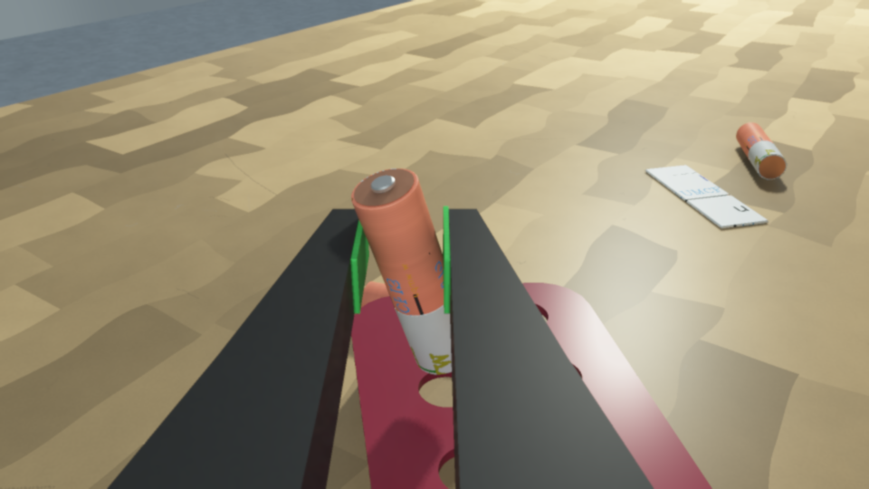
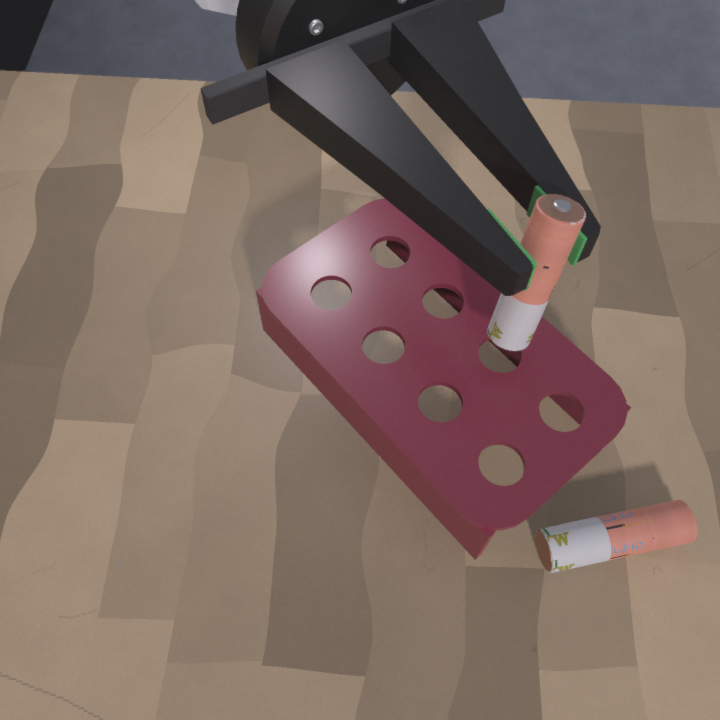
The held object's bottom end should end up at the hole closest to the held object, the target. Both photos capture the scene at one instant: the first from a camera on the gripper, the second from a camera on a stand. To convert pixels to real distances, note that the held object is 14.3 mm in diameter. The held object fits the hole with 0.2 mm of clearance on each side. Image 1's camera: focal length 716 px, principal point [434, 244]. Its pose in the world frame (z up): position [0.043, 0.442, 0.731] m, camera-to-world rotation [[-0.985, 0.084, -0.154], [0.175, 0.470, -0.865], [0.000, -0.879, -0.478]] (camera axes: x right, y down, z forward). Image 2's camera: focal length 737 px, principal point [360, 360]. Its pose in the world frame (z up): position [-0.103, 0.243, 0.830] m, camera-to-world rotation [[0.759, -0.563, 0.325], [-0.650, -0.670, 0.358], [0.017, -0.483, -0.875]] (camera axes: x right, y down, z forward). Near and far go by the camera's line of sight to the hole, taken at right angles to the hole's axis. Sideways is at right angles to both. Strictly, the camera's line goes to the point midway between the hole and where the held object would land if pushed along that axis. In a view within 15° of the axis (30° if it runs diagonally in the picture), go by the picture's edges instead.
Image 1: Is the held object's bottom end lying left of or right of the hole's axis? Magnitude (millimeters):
left, 0.9 mm
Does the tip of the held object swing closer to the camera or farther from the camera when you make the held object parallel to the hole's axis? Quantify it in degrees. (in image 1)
closer, 10°
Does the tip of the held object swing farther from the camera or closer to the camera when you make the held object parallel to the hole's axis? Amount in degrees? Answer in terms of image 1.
closer, 10°
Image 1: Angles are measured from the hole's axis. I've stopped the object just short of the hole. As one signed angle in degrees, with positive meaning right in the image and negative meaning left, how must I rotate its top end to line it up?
14°
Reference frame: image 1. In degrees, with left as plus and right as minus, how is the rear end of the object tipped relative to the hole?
+14°
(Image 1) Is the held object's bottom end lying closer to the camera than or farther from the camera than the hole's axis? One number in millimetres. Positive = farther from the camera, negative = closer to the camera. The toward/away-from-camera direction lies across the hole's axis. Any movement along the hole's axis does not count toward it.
-0.1
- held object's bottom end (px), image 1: [444, 352]
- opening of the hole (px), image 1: [447, 387]
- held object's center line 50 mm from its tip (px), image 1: [383, 186]
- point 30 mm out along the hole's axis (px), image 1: [448, 286]
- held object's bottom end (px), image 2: [508, 336]
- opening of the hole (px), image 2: [500, 353]
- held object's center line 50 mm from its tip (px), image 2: [561, 207]
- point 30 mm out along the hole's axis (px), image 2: [518, 305]
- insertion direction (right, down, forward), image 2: [-0.02, 0.48, 0.88]
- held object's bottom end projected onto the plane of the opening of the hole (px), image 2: [502, 352]
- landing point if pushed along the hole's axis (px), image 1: [443, 387]
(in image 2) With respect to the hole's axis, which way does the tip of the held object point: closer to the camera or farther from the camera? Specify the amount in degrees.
closer, 17°
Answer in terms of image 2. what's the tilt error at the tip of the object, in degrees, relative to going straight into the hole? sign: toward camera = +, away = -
+17°
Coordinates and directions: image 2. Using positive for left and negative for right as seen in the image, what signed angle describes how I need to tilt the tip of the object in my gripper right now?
-2°
